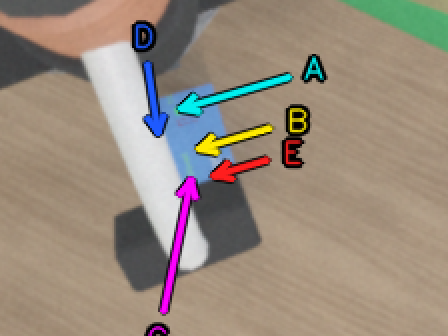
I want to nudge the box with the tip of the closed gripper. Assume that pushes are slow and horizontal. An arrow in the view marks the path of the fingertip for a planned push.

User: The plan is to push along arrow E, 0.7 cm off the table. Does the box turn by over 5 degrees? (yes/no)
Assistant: yes
